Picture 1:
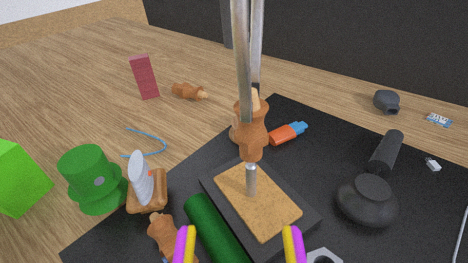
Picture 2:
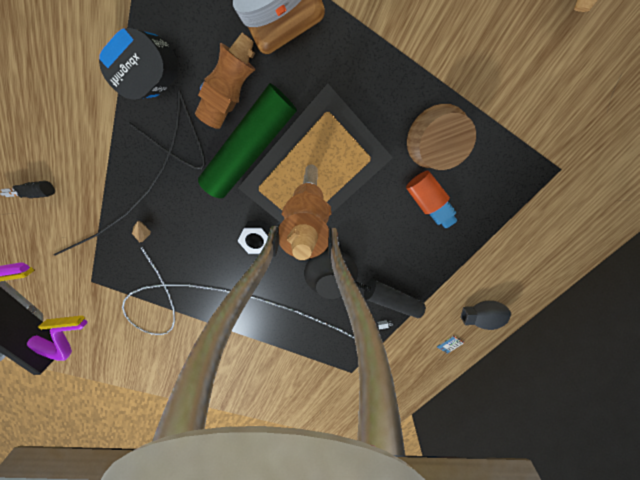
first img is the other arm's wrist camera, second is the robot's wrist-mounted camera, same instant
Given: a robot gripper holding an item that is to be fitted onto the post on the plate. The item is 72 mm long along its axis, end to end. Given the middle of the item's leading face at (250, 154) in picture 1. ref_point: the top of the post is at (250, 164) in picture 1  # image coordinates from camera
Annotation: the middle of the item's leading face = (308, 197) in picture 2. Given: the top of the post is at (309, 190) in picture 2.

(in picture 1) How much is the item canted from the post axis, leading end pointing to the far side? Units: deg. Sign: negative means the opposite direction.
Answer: 0

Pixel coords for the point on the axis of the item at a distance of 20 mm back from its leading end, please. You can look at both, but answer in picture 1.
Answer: (251, 139)

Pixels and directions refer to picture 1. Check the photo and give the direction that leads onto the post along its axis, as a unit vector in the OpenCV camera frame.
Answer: [0.05, 0.75, 0.66]

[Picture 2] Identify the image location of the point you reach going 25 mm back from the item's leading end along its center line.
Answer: (306, 212)

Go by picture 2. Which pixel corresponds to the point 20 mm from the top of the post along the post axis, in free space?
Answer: (307, 200)

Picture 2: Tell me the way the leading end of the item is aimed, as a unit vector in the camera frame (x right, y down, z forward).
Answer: [0.01, -0.52, 0.86]

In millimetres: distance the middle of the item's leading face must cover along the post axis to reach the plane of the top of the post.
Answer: 14.2 mm

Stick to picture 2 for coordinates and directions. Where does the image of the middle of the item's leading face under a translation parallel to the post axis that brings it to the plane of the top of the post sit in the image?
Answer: (309, 190)

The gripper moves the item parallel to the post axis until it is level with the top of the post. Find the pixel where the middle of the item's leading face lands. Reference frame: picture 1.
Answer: (250, 164)
